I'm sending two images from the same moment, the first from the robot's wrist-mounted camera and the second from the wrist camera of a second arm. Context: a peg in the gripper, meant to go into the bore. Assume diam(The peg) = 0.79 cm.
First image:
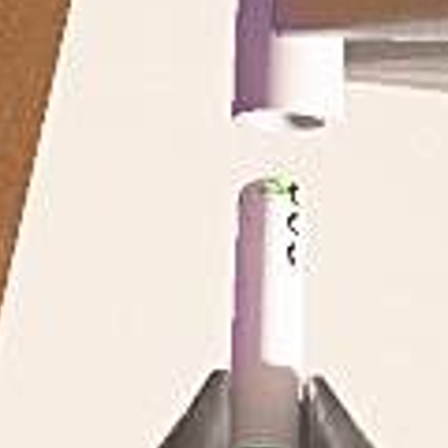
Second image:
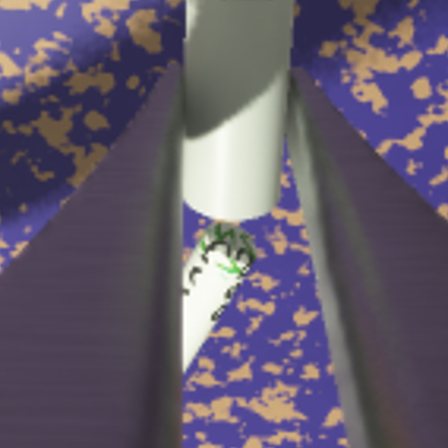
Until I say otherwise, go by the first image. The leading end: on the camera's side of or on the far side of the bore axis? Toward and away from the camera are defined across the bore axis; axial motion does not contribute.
Far side
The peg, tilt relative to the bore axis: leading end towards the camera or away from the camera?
Away
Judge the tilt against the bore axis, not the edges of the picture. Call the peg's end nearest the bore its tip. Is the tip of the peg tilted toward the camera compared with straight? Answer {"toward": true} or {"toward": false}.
{"toward": false}
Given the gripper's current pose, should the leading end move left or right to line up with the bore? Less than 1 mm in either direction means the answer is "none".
Right
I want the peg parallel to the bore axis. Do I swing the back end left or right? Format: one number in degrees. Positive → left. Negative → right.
1
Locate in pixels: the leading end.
[271, 191]
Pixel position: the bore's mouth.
[286, 122]
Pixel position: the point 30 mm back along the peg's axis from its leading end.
[264, 421]
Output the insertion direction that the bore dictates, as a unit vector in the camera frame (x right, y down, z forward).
[0.04, -1.00, 0.04]
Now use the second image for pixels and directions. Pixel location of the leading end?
[234, 237]
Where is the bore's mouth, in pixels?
[230, 191]
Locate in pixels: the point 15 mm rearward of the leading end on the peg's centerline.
[187, 315]
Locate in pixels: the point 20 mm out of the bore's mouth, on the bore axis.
[224, 313]
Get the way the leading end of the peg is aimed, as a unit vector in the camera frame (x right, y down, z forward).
[0.43, -0.81, -0.39]
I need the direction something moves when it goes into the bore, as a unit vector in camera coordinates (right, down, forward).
[0.02, -0.91, -0.41]
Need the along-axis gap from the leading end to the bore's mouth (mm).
8.2 mm
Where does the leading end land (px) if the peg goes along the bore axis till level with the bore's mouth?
[237, 186]
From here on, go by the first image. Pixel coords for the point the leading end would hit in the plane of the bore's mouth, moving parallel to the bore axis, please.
[274, 123]
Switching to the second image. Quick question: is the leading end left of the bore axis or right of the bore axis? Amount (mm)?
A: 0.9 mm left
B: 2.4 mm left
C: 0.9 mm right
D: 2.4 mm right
C
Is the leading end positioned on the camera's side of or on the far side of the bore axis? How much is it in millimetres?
Far side, 1.4 mm
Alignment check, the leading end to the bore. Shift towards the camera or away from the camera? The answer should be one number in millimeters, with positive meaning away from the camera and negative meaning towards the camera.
-1.4
